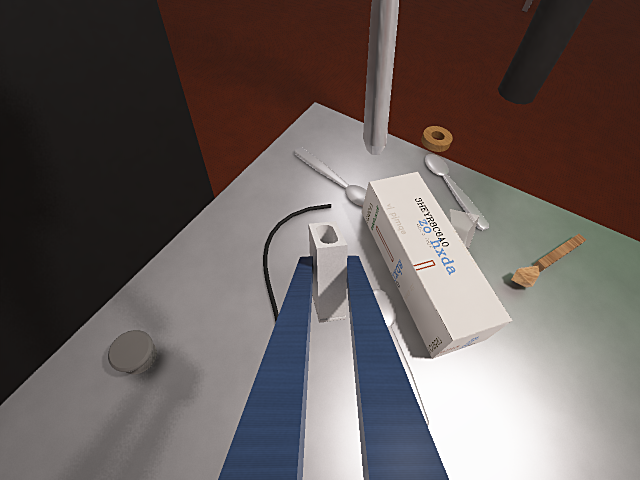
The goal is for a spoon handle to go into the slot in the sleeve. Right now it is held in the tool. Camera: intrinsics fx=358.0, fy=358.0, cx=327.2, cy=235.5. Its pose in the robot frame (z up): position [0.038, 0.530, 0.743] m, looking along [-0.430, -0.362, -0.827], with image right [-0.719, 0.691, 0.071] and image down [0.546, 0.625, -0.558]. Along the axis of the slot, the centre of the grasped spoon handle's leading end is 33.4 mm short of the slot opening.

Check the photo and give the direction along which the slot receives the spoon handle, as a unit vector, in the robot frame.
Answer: [0.27, 0.38, -0.88]
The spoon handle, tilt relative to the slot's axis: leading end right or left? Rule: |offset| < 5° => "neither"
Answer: neither
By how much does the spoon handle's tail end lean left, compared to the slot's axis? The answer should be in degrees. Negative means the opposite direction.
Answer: -1.6
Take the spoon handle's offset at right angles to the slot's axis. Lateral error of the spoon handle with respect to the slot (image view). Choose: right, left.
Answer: Right
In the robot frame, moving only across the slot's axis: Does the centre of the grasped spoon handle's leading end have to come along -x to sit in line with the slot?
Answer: No
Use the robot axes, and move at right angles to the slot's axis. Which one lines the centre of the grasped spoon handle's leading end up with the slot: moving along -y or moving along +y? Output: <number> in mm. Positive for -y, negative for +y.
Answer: 10.2
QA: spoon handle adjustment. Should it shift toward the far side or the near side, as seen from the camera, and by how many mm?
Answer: Near side, 4.9 mm
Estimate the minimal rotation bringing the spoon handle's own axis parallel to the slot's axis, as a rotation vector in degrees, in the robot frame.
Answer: [1, 1, 1]
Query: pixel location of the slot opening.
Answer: (326, 233)
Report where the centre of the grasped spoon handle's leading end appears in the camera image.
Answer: (373, 151)
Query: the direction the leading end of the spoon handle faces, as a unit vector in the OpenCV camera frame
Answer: [-0.02, 0.88, 0.47]
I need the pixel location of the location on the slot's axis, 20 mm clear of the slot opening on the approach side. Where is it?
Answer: (326, 188)
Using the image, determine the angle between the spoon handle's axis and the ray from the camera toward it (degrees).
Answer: 75.4°
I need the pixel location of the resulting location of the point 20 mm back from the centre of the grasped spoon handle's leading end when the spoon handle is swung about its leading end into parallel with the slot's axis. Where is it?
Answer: (376, 96)
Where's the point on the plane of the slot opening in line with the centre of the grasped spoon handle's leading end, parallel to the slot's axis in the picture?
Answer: (369, 229)
